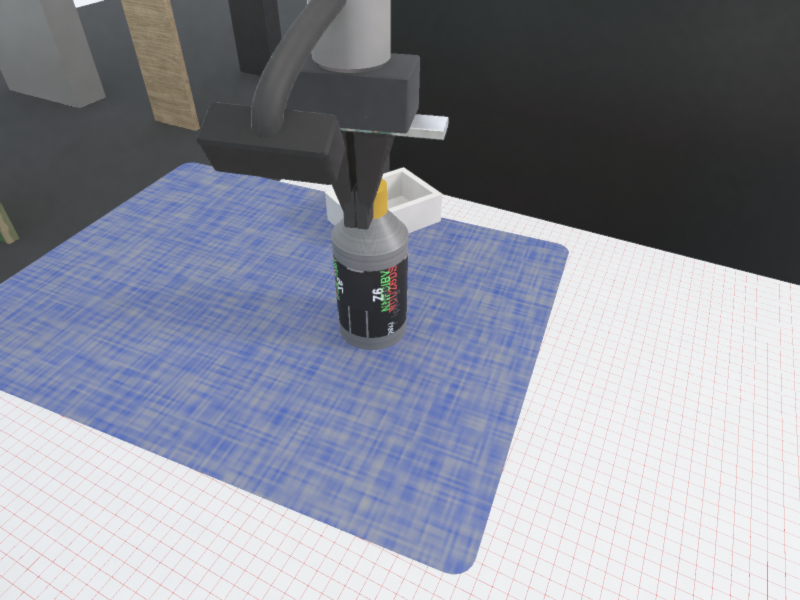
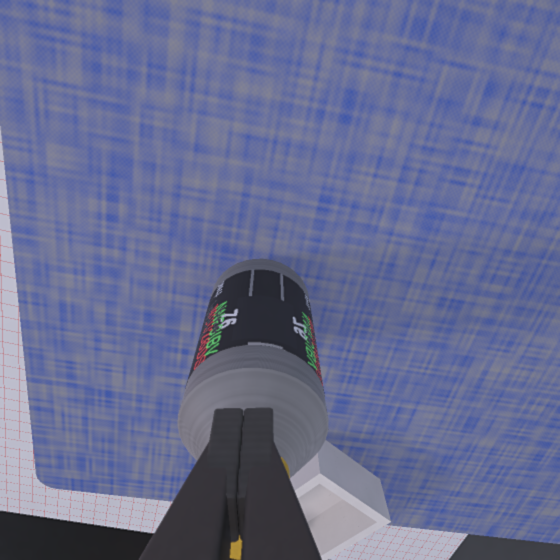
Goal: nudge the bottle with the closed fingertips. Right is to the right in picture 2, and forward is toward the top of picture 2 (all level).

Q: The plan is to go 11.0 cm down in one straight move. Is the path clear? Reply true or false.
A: false
